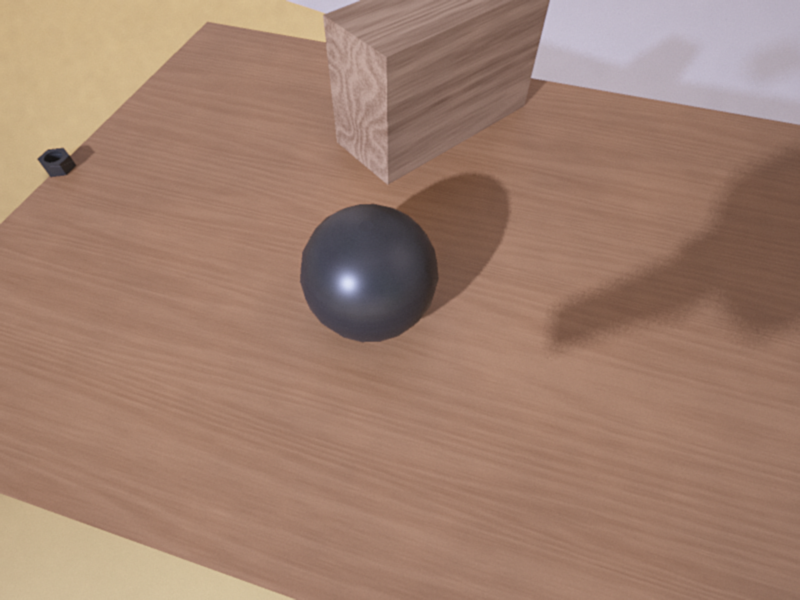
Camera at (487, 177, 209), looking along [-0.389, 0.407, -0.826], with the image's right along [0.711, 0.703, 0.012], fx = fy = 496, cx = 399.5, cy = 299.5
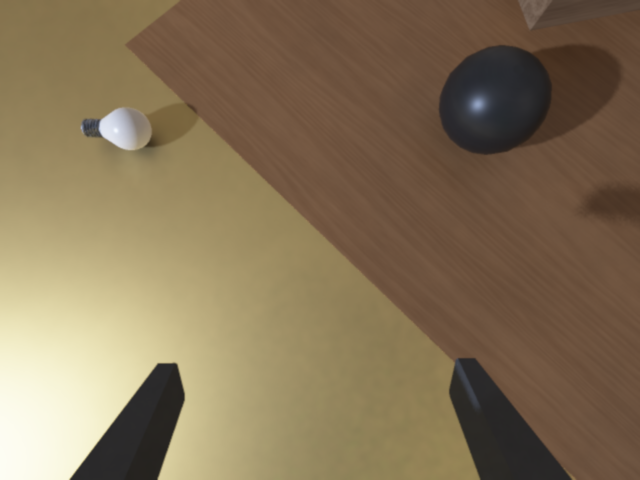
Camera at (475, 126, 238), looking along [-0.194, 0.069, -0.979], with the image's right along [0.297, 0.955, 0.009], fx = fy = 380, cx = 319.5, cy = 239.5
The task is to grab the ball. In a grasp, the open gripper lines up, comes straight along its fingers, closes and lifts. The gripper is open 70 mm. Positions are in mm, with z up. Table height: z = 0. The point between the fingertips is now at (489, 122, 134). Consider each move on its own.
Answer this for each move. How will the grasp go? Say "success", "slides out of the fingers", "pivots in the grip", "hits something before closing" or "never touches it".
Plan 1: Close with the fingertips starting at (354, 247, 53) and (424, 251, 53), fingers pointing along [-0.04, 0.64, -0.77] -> slides out of the fingers
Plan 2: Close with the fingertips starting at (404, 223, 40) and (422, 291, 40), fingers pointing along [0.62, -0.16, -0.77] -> slides out of the fingers
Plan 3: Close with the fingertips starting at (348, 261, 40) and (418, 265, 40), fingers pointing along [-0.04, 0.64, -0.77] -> success
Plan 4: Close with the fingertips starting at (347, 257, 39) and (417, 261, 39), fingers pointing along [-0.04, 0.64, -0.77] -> success
